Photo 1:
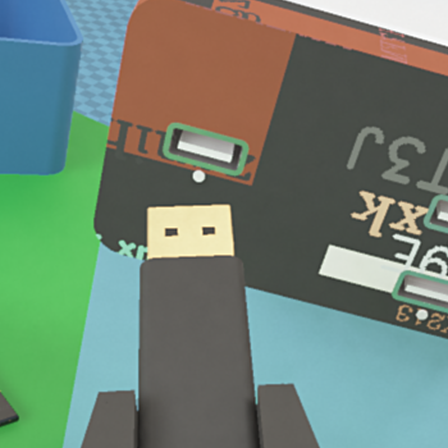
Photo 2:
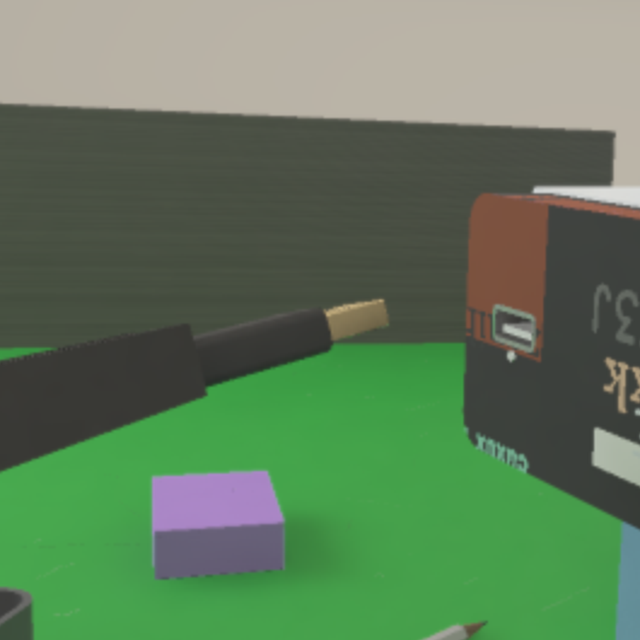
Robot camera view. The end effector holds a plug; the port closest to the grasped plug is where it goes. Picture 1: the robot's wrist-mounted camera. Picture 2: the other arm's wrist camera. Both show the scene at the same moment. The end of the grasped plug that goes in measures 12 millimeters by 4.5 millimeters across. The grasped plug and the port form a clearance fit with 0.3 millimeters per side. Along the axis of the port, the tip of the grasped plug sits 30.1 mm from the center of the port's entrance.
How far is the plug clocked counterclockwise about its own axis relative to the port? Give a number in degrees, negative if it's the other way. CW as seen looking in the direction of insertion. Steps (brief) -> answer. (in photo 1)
Across its tip, its midline runs from (148, 218) to (230, 215)
Matched to the port, that would run from (149, 211) to (229, 223)
So it's rolled about 13° counterclockwise
Answer: +13
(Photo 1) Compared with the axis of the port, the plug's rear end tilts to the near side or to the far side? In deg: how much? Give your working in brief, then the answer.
Tip at (189, 217)
30 mm back along its center line: (195, 373)
If it were straight, that would be at (156, 342)
The difference has a component of 24.5 px to the far side
At about 6.16 px/mm, that's 24.5 / 6.16 = 4.0 mm
Its rear end leans asin(4.0 / 30) = 8° that way, so its tip points to the near side
Answer: Far side, 8°
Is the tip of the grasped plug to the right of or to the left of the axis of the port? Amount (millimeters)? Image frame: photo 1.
Right, 0.3 mm
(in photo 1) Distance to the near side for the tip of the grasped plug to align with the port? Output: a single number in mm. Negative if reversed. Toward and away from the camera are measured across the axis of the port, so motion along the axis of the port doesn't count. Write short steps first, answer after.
Photo 1: tip at (189, 217), port at (205, 149)
Photo 2: tip at (366, 315), port at (513, 327)
Let g be the gap along the axis, d the offset away from photo 1's camera, and s the offset to the right in photo 1
s ≈ 0.3 mm
In photo 1 it looks 10.1 mm out along the axis: 0.46 g + 0.89 d = 10.1
In photo 2 it looks 24.8 mm out along the axis: 0.84 g + 0.12 d - 0.52 s = 24.8
Solving: g = 30.3 mm, d = -4.3 mm
Answer: -4.3
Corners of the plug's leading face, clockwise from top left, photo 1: (147, 206), (230, 204), (230, 227), (149, 230)
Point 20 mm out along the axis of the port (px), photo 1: (190, 206)
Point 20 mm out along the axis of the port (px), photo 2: (417, 335)
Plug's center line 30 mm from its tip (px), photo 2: (209, 358)
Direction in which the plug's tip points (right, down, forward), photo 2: [0.68, -0.22, 0.70]
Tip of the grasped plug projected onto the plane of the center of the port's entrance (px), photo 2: (515, 305)
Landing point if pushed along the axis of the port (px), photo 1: (212, 128)
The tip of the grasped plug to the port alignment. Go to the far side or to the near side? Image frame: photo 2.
Far side
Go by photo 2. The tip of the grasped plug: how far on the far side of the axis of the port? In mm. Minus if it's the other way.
-1.2
